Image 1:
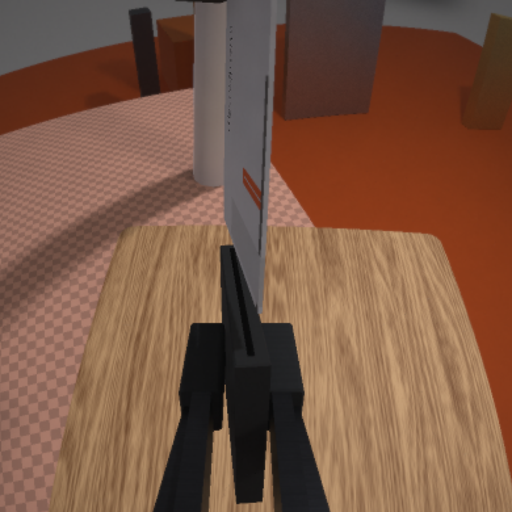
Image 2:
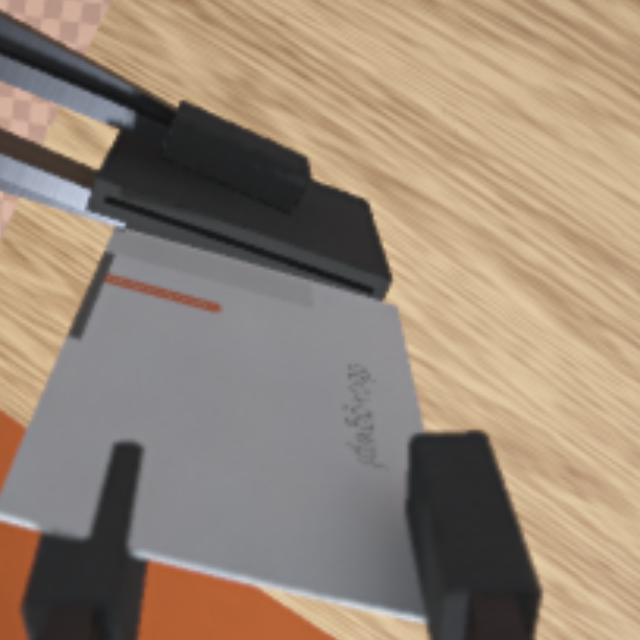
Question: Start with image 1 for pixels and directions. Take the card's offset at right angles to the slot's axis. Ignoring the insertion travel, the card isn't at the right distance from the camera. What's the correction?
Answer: Bring it closer to the camera.

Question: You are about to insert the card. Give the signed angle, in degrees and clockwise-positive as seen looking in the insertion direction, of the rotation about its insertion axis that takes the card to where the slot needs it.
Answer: +4°

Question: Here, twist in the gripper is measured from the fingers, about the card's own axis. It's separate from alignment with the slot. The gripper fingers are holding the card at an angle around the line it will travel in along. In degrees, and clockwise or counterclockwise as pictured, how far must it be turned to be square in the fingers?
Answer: 18 degrees, counterclockwise

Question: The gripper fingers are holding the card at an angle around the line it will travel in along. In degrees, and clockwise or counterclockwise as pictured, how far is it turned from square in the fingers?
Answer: 18 degrees, clockwise
